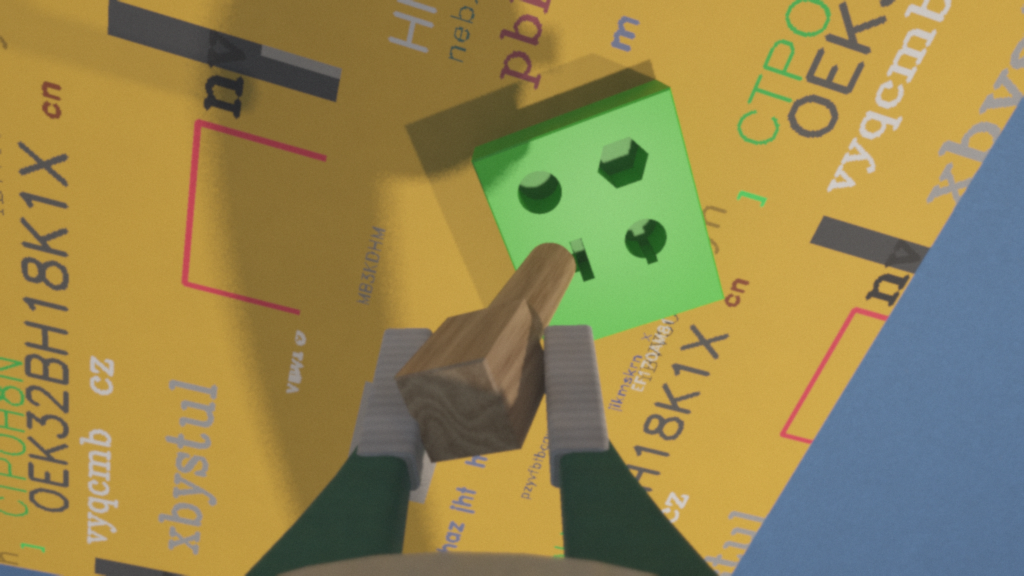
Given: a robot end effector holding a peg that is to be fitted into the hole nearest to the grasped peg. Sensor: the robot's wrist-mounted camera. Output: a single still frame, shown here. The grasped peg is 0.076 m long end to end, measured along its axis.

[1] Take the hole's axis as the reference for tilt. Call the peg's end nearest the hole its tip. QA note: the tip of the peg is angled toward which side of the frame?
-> Right

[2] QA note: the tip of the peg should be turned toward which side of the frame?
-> Left

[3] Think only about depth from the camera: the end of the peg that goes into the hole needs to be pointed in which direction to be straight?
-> Toward the camera

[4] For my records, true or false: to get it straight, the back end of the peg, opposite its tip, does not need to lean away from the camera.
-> False

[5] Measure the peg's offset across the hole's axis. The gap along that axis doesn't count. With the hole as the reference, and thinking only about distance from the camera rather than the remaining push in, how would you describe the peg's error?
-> Further from the camera than the target

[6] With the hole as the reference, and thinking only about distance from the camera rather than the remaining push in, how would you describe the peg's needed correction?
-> Closer to the camera

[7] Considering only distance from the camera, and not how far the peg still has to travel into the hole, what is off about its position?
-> It is too far from the camera
